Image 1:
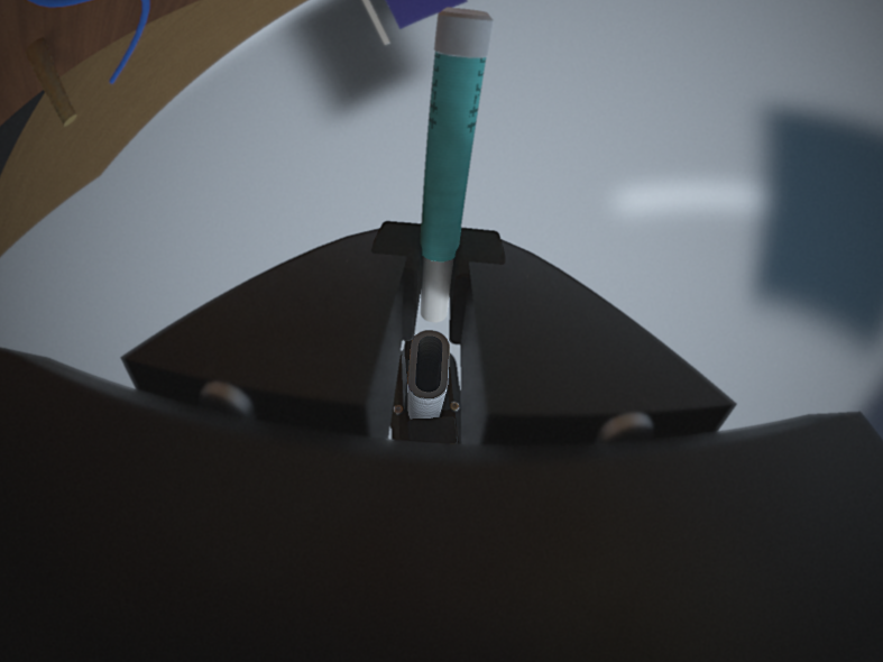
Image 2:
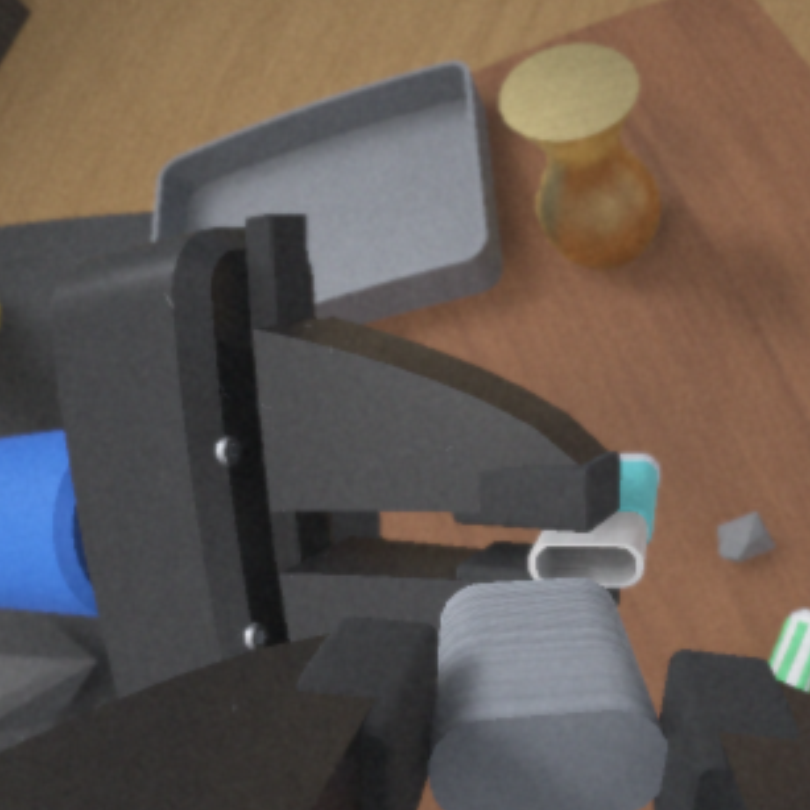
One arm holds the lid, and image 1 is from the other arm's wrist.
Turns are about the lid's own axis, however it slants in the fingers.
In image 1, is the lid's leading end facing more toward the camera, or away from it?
toward
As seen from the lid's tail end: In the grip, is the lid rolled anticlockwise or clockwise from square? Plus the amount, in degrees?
anticlockwise, 8 degrees
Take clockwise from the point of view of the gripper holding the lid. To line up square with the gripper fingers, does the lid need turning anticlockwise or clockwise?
clockwise
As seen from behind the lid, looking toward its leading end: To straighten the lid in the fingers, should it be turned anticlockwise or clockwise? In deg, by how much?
clockwise, 8 degrees
